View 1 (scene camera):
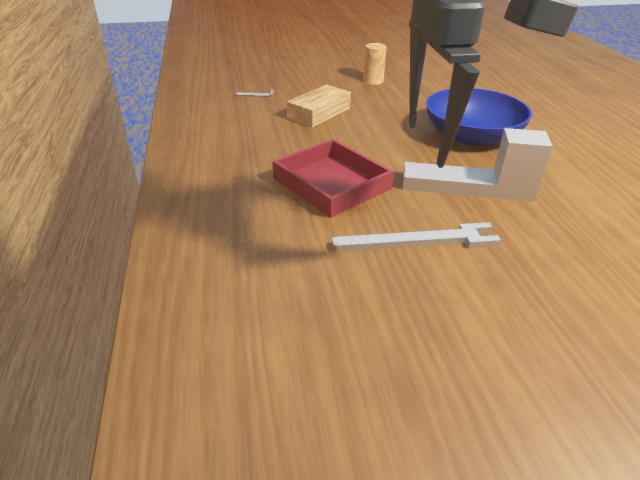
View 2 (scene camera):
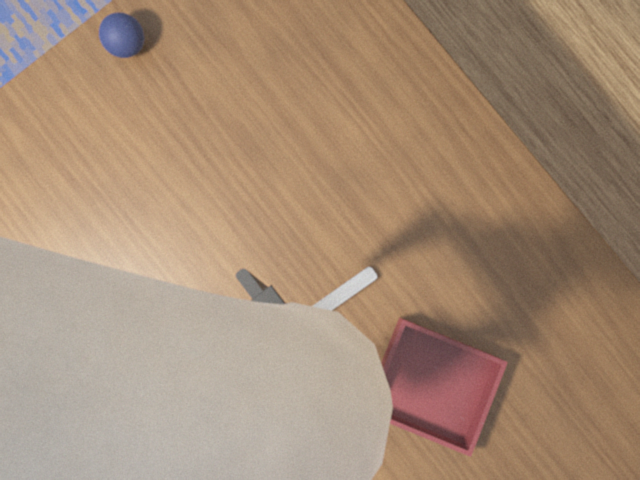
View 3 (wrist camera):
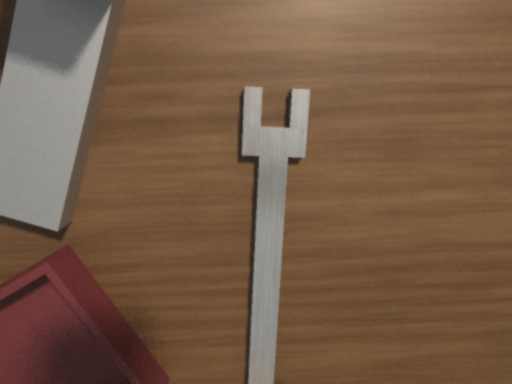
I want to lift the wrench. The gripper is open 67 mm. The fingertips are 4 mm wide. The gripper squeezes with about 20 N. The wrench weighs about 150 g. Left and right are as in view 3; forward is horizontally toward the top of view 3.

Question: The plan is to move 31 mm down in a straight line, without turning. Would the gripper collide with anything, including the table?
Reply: No
